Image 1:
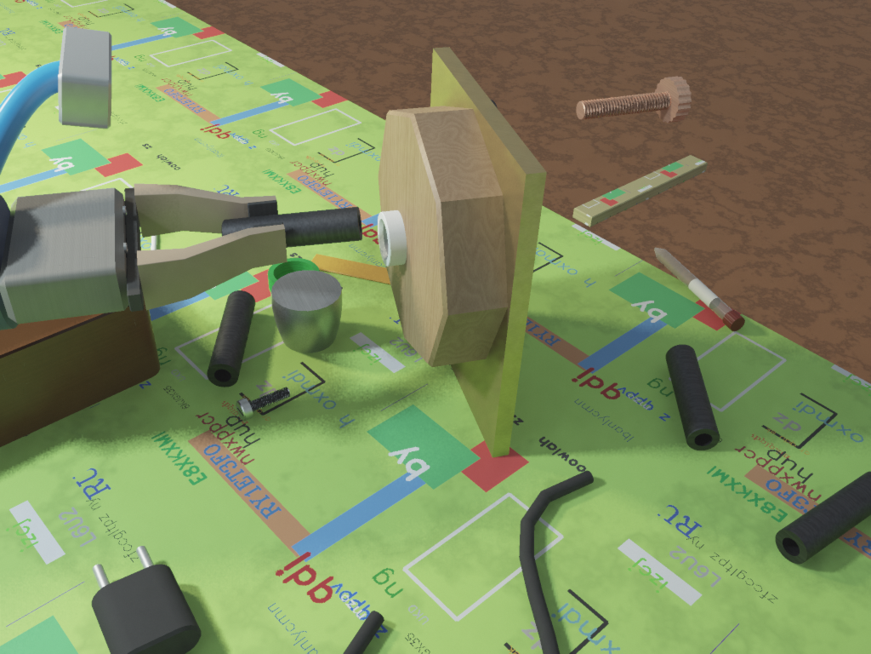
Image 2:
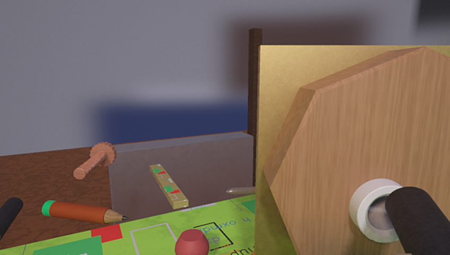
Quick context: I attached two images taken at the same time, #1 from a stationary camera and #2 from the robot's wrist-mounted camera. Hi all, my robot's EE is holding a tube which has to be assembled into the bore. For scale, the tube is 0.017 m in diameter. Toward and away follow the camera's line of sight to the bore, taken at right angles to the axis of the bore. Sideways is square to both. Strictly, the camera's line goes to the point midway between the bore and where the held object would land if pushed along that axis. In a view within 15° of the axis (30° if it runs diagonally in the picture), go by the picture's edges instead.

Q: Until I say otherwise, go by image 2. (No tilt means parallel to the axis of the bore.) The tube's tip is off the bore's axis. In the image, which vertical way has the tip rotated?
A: Up
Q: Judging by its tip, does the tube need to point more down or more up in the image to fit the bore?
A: down
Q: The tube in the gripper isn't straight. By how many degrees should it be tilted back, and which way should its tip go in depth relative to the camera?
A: 6°, tip toward the camera
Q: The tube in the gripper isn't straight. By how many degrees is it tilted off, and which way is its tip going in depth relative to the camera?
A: 6°, tip away from the camera
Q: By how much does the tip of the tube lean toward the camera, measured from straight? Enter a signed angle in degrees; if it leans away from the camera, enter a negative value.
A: -6°
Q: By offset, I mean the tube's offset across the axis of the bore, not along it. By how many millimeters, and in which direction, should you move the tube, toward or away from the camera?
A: 6.9 mm away from the camera
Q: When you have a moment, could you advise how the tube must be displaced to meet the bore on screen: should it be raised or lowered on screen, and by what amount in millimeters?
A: Lowered, 8.4 mm
